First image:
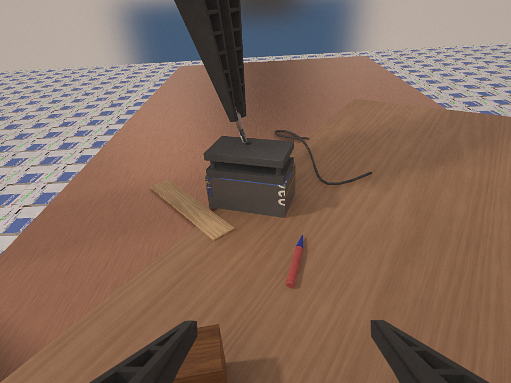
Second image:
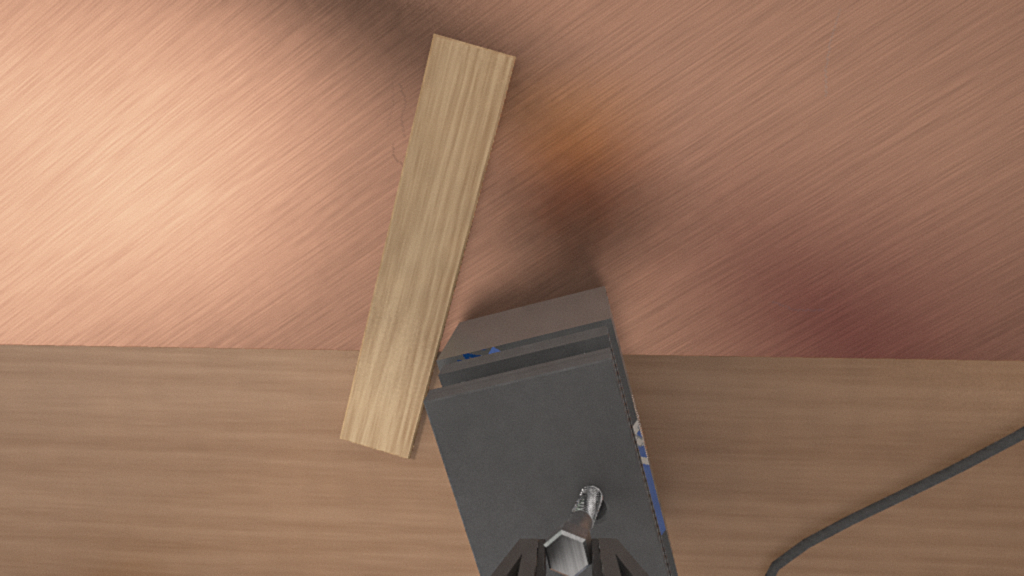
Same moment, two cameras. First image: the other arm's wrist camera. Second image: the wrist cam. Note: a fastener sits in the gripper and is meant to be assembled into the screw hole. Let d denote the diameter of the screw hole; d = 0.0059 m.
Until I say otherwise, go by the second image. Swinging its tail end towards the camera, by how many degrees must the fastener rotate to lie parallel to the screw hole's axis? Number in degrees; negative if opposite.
-9.6
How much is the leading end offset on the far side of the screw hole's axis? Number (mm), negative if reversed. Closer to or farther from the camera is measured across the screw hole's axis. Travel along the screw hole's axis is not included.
-3.8
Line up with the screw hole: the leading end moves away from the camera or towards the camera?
Away
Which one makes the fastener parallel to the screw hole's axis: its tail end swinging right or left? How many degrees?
Right, 9.8 degrees
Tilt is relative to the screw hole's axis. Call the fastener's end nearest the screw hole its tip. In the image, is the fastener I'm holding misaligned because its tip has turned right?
Yes
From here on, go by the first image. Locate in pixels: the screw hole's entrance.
[248, 143]
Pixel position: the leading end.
[245, 141]
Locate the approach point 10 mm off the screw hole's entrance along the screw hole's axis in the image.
[247, 133]
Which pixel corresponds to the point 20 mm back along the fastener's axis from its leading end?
[238, 123]
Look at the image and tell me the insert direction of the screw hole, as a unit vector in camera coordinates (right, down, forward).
[0.05, 0.84, 0.54]
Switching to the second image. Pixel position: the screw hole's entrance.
[593, 510]
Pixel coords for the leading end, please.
[591, 496]
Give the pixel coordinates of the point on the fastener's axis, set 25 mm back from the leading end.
[570, 546]
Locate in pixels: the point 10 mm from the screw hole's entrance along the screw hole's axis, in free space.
[594, 536]
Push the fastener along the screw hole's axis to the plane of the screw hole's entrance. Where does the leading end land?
[591, 494]
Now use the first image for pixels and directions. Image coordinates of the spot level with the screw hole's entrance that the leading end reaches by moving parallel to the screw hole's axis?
[245, 142]
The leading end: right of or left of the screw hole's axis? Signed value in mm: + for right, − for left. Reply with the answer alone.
-3.3
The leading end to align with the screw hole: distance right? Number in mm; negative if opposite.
3.3
